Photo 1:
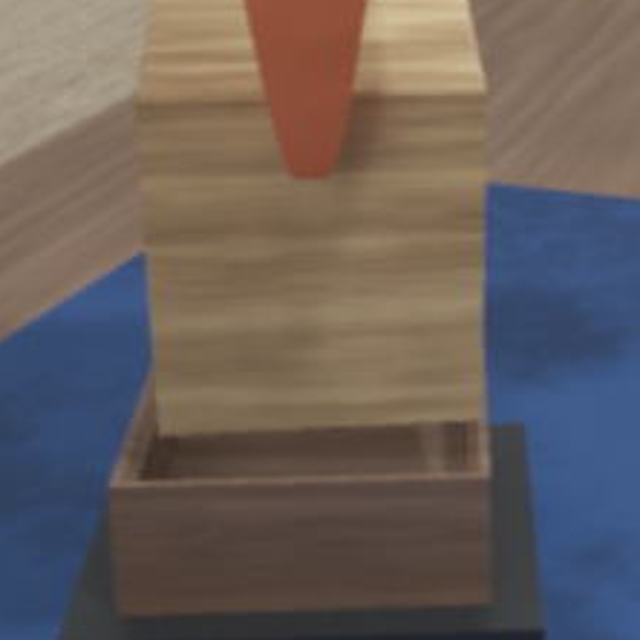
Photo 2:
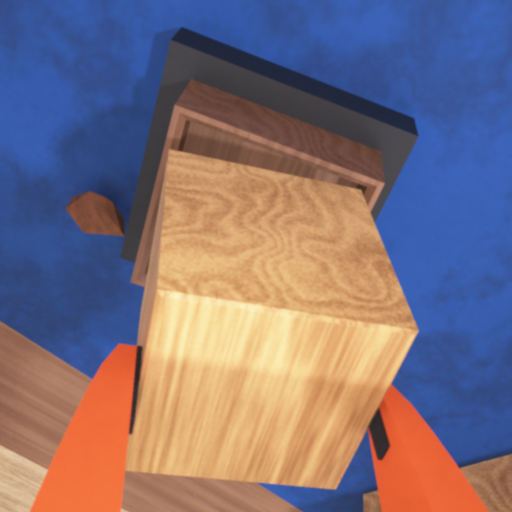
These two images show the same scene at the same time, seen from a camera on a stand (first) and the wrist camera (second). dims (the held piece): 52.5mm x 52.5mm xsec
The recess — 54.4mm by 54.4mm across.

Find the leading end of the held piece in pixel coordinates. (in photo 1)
(319, 344)
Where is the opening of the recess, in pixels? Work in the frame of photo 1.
(312, 402)
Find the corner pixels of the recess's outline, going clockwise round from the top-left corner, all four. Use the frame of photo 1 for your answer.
(177, 346), (464, 339), (467, 467), (134, 476)
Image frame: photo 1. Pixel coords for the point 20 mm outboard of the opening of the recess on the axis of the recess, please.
(309, 297)
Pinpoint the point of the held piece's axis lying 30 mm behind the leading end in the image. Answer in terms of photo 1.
(315, 195)
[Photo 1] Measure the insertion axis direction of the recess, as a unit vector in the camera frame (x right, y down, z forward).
[-0.01, 0.96, 0.27]
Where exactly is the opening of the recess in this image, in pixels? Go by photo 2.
(248, 236)
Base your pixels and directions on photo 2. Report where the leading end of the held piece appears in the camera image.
(245, 250)
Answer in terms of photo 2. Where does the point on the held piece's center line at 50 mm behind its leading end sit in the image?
(257, 369)
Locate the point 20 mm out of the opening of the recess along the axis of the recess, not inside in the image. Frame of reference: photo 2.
(239, 271)
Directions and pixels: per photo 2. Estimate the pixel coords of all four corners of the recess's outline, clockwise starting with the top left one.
(184, 122), (367, 190), (300, 329), (143, 277)
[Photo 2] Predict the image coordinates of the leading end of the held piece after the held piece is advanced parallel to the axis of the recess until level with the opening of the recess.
(249, 232)
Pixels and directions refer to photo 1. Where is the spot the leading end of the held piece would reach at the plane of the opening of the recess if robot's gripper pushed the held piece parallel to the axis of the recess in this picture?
(321, 402)
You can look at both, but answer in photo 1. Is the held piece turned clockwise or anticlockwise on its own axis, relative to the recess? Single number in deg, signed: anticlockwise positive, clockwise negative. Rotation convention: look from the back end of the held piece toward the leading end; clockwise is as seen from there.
4
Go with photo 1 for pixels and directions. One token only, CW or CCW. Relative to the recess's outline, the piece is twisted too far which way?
CCW
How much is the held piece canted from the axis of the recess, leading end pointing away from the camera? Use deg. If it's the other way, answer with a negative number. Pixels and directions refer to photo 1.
11
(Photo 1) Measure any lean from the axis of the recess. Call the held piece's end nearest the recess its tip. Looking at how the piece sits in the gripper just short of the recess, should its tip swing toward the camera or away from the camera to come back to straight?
Its tip should swing 11° toward the camera.
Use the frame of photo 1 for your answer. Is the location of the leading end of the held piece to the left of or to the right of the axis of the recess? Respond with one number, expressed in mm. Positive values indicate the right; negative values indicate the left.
1.5
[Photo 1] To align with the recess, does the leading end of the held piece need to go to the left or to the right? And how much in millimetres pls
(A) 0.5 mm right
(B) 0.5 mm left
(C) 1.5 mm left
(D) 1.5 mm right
C
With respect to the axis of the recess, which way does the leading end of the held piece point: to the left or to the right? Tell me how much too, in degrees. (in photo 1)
0°
